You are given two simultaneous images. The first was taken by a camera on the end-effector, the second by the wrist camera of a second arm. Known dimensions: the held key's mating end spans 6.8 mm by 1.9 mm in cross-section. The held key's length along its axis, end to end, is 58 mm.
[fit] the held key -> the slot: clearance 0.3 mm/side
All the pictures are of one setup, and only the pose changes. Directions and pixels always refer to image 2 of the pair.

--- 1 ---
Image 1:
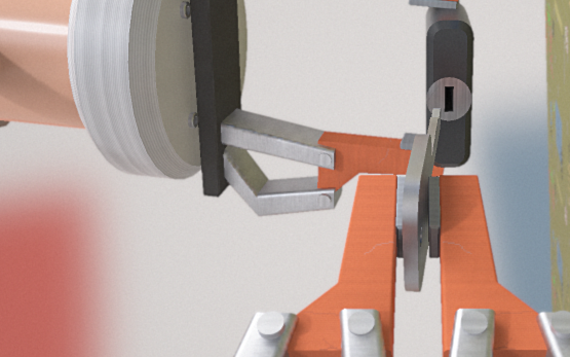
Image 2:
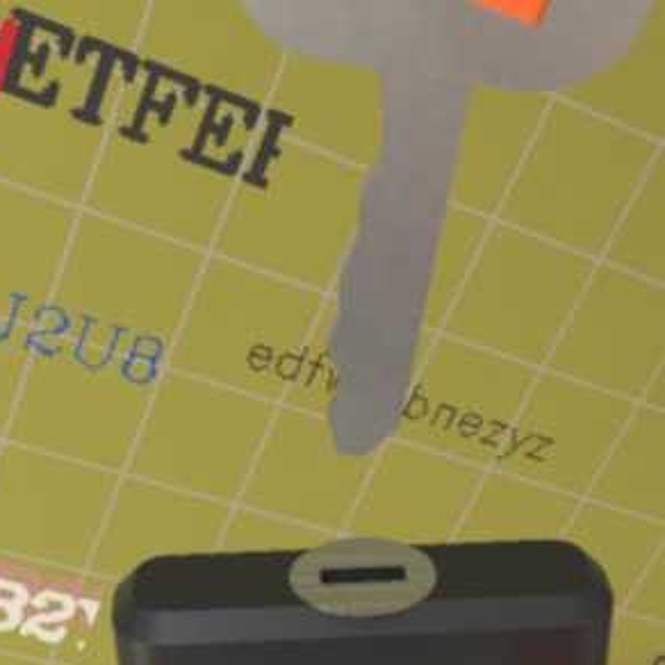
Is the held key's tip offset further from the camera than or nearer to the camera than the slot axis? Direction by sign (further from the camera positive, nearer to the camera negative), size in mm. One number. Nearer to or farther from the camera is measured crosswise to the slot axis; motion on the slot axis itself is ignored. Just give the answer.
-3.6
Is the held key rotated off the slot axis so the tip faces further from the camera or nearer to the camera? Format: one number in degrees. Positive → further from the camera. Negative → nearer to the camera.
6
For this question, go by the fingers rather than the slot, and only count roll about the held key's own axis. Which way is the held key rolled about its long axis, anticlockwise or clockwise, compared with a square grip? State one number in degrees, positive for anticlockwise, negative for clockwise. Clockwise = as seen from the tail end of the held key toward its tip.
1
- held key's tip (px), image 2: (349, 449)
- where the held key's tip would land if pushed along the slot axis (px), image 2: (352, 598)
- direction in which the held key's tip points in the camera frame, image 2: [-0.17, 0.73, 0.66]

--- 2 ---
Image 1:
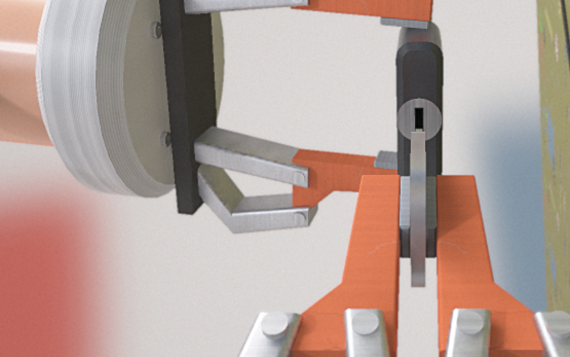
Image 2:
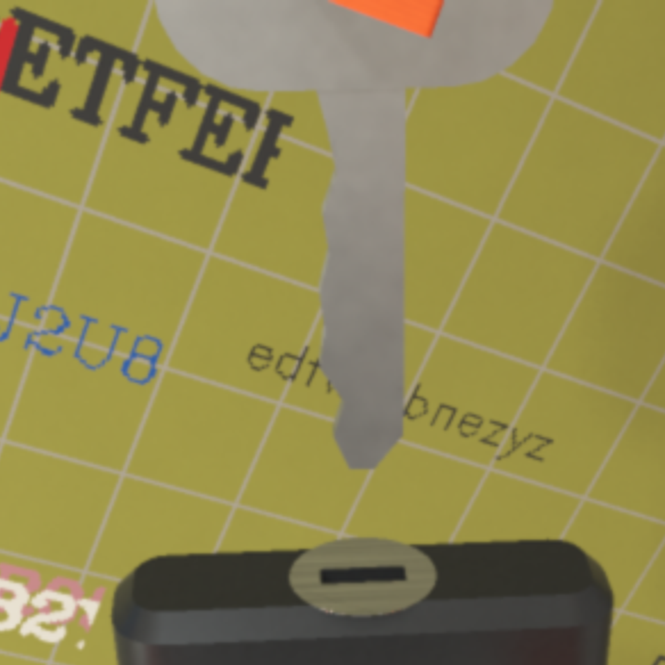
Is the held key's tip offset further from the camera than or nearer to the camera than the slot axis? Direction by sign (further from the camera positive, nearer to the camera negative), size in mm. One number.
0.0
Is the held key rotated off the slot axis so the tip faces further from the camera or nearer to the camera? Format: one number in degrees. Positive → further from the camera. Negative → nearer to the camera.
0
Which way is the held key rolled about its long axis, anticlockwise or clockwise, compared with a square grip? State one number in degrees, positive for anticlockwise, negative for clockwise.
0
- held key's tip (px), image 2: (361, 463)
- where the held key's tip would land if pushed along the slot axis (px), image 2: (362, 575)
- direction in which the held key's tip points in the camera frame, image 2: [0.01, 0.81, 0.59]

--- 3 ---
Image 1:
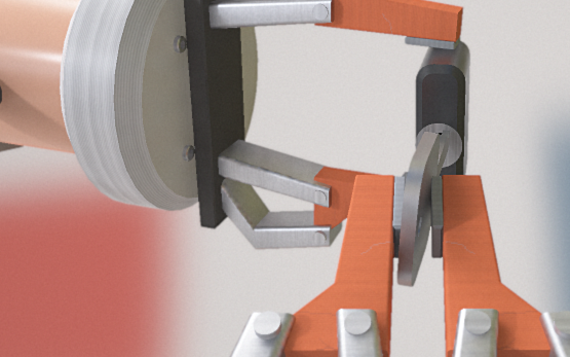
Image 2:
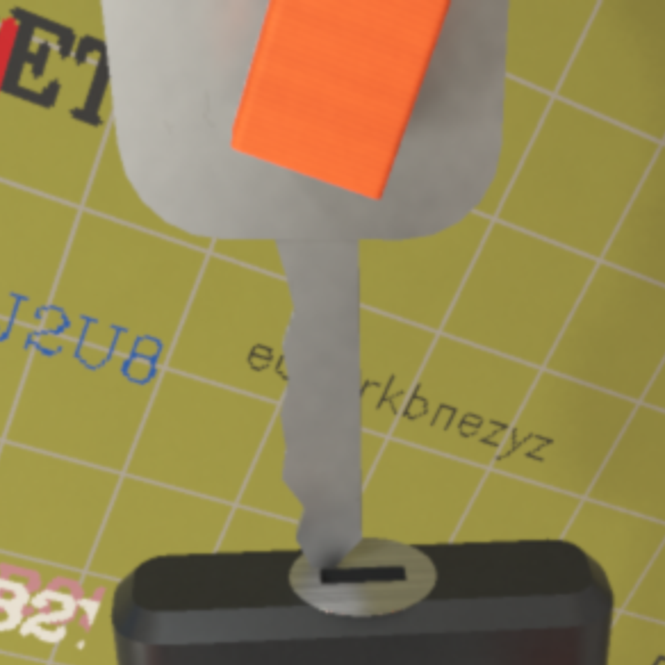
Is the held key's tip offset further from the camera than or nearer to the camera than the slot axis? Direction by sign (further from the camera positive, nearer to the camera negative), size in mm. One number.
2.1
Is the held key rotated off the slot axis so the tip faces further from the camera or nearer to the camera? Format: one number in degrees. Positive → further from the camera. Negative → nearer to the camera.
3
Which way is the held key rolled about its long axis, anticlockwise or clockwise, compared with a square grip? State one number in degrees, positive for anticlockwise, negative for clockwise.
-5
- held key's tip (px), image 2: (323, 561)
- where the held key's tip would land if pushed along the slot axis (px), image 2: (323, 563)
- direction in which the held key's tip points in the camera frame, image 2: [0.00, 0.77, 0.64]

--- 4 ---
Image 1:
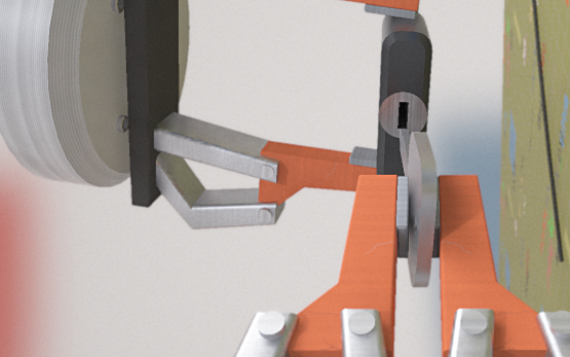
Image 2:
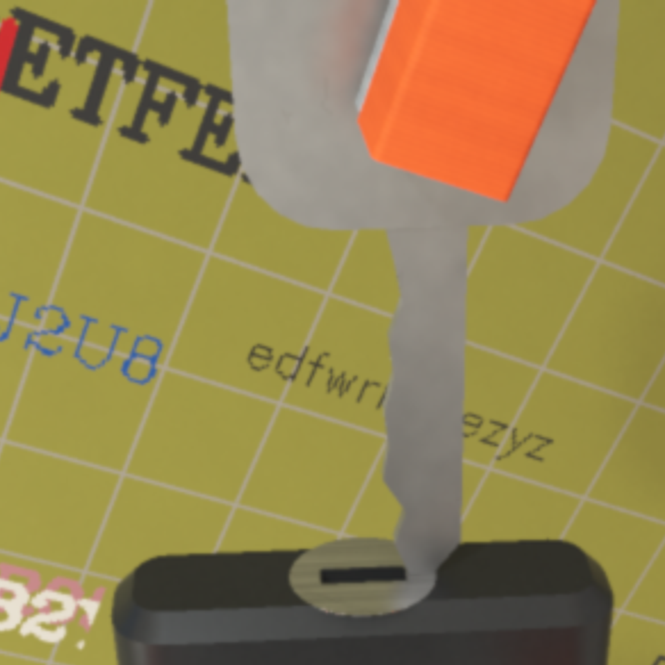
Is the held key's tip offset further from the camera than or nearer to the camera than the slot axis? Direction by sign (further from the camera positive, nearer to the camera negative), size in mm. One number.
0.8
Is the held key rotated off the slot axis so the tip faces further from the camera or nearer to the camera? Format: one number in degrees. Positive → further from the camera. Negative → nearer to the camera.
-3
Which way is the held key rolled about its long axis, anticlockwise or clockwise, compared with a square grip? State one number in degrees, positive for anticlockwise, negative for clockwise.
-4
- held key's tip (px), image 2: (420, 568)
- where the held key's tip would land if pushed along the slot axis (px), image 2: (420, 570)
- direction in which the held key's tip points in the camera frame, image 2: [0.01, 0.84, 0.55]

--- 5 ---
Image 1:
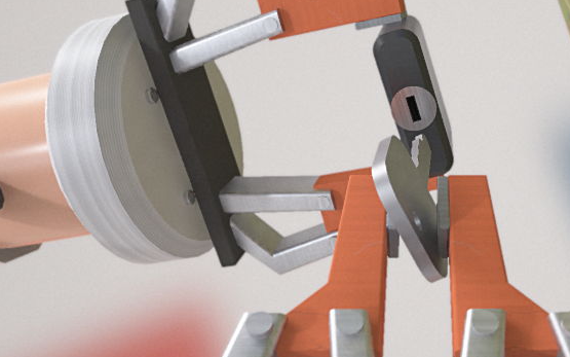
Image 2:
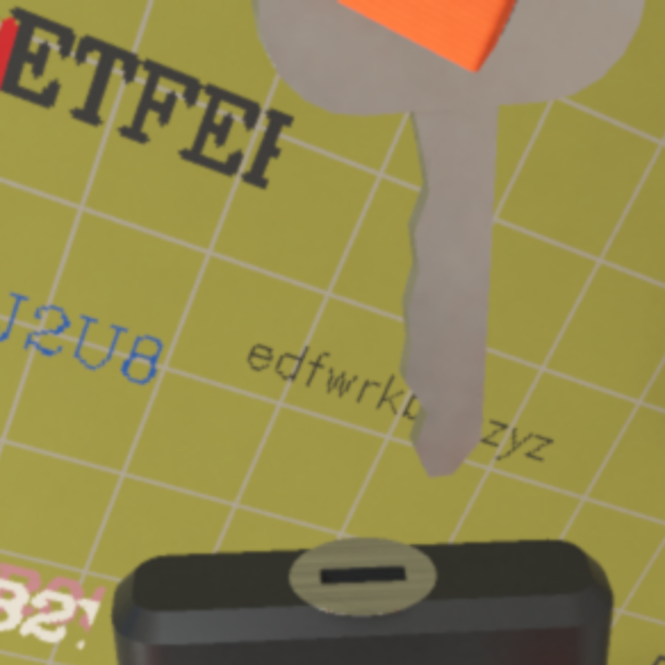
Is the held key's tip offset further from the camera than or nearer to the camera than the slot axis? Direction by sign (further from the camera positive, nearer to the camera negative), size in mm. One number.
1.5
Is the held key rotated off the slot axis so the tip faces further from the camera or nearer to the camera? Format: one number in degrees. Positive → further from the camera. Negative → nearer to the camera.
2
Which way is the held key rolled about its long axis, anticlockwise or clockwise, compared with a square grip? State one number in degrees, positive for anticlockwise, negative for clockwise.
26
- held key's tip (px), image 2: (437, 470)
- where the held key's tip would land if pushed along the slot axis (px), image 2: (435, 566)
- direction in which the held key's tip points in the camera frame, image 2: [0.00, 0.79, 0.62]
